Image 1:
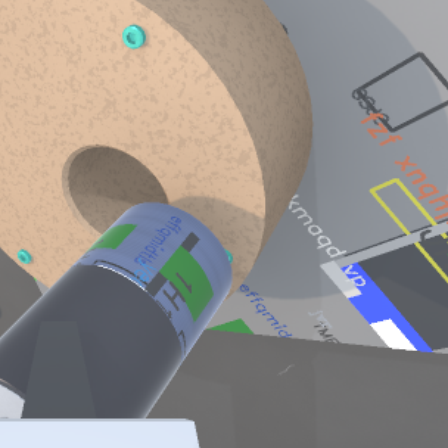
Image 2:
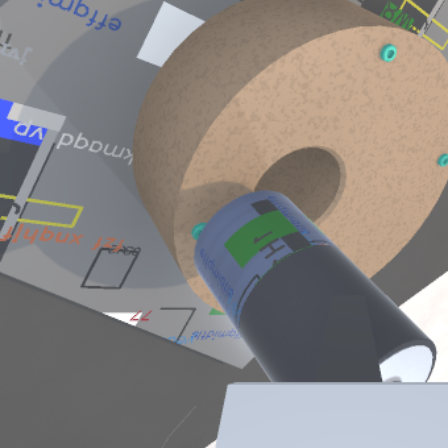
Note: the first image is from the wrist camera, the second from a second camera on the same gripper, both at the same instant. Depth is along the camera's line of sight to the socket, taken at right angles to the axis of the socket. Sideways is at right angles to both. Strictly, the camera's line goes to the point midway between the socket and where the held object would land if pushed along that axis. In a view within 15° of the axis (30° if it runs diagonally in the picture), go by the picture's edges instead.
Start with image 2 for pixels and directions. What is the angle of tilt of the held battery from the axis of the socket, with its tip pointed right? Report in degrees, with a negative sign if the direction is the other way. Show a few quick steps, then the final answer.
Tip at [247, 238]
30 mm back along its center line: [303, 306]
If it were straight, that would be at [299, 308]
The difference has a component of 4.6 px right
At about 4.07 px/mm, that's 4.6 / 4.07 = 1.1 mm
Its tail end leans asin(1.1 / 30) = 2° that way, so its tip points left
=> -2
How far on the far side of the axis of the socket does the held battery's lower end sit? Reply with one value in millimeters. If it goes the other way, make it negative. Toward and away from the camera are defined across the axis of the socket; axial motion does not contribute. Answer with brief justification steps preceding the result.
Image 2: tip at [247, 238], socket at [299, 195]
Image 1: tip at [172, 255], socket at [114, 201]
Let g be the gap along the axis, d the offset away from image 2's camera, and s the offset to the right in image 2
s ≈ -20.4 mm
In image 2 it looks -1.3 mm out along the axis: 0.74 g + 0.67 d + 0.06 s = -1.3
In image 1 it looks -0.1 mm out along the axis: 0.73 g - 0.41 d + 0.54 s = -0.1
Solving: g = 9.2 mm, d = -10.3 mm
=> -10.3
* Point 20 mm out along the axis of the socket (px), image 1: [75, 241]
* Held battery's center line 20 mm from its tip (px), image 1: [132, 304]
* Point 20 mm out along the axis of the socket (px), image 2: [333, 231]
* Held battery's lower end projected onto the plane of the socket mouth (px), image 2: [234, 220]
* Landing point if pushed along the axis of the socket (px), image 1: [187, 235]
